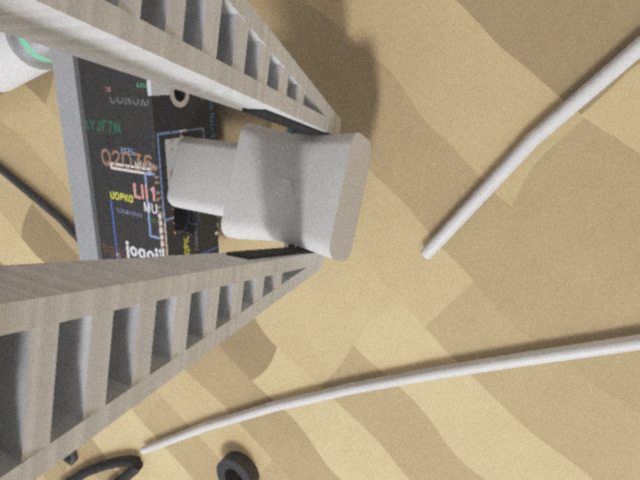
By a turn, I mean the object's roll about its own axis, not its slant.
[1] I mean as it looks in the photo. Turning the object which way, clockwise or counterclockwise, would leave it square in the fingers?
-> counterclockwise

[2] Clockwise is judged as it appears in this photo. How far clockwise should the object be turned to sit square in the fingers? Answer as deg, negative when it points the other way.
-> -7.8

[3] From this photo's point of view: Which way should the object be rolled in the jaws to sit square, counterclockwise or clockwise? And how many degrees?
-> 7.8° counterclockwise
